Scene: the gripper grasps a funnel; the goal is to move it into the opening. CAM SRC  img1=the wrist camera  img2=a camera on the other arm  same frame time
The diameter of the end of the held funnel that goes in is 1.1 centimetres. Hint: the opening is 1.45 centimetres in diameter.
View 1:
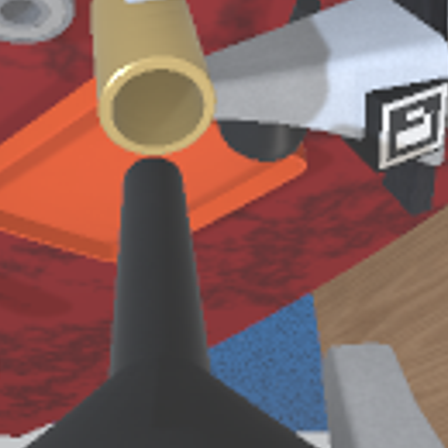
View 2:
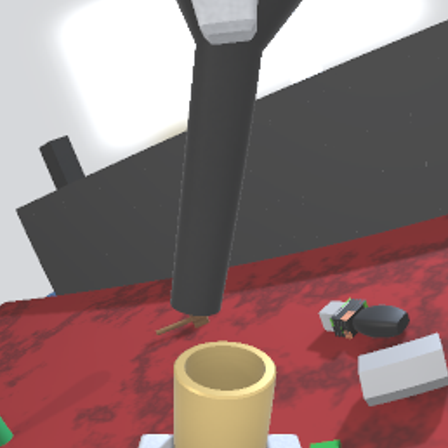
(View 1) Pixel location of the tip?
(153, 182)

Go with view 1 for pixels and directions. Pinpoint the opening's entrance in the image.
(158, 109)

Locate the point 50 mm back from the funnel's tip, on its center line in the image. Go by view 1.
(161, 434)

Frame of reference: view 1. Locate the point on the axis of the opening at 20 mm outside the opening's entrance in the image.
(173, 187)

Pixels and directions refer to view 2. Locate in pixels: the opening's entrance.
(225, 366)

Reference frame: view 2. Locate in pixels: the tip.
(195, 305)

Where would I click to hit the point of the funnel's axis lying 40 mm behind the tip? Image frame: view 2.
(226, 70)

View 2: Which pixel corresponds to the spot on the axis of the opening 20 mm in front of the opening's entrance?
(230, 264)

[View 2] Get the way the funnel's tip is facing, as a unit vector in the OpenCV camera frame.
[-0.12, 0.99, 0.09]

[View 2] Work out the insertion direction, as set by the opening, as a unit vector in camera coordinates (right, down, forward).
[-0.01, 0.99, 0.15]

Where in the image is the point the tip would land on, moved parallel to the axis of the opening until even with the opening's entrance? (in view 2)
(194, 359)

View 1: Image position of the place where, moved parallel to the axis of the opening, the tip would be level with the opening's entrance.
(146, 139)

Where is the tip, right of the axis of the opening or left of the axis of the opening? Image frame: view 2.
left

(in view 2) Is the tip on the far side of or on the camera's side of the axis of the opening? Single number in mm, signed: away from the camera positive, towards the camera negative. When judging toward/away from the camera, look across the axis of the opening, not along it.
2

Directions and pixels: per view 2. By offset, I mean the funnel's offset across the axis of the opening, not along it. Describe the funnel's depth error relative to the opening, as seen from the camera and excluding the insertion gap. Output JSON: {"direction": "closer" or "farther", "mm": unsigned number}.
{"direction": "farther", "mm": 2}

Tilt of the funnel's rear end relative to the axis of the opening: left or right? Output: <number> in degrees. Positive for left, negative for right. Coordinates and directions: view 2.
-6

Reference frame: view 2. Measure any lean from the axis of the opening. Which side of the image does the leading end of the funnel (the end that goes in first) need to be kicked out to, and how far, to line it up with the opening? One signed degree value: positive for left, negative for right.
-6°

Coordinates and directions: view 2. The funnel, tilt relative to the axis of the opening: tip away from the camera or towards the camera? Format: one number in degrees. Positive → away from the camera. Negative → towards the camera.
-4

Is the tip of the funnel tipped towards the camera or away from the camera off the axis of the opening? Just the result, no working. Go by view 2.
towards

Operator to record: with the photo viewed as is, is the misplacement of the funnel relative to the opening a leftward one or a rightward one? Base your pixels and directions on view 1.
Leftward

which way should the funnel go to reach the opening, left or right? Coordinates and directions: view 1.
right
